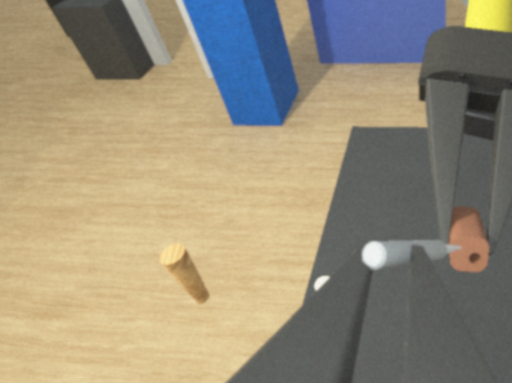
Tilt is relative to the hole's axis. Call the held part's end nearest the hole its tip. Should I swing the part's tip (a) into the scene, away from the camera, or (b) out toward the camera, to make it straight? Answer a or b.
b

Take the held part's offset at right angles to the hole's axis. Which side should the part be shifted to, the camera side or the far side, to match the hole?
The far side, 15.4 mm.

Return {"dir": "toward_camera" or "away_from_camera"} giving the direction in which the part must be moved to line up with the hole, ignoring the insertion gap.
{"dir": "away_from_camera"}

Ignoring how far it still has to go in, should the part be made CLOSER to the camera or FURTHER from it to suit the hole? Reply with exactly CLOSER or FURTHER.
FURTHER

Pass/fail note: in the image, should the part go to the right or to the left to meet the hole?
To the right

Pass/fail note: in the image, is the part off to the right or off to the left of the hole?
Off to the left

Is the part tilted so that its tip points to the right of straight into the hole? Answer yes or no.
yes

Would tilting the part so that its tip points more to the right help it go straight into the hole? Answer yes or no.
no
